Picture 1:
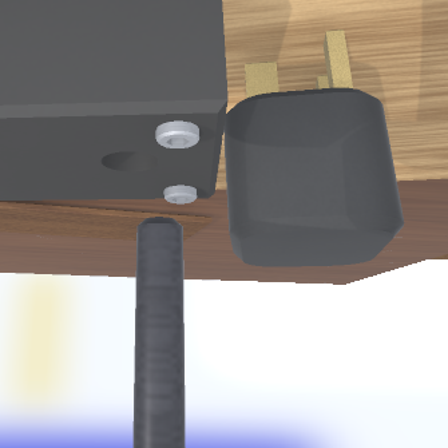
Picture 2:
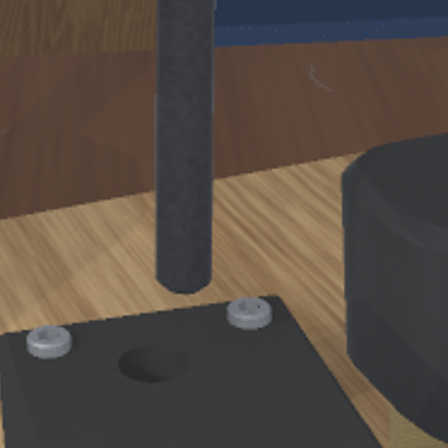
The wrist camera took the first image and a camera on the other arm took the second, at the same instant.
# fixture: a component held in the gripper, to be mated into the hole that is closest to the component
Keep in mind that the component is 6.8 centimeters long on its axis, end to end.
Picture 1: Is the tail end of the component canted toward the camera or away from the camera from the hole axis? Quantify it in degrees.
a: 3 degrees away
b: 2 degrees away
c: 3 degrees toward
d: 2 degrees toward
a
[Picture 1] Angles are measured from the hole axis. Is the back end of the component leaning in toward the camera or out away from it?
away
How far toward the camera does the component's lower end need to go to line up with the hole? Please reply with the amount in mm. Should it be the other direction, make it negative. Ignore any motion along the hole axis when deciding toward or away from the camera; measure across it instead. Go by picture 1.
4.5
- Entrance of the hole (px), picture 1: (130, 162)
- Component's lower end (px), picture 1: (159, 219)
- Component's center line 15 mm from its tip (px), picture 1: (159, 337)
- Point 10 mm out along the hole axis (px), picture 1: (128, 236)
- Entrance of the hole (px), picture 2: (153, 363)
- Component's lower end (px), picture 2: (183, 285)
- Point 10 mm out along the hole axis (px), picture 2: (148, 279)
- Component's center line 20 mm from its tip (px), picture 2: (184, 116)
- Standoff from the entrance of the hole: 6.7 mm
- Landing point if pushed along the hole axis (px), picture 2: (186, 340)
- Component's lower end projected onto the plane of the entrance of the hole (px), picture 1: (159, 173)
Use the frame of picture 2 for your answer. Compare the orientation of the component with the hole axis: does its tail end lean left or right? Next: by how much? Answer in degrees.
3 degrees right
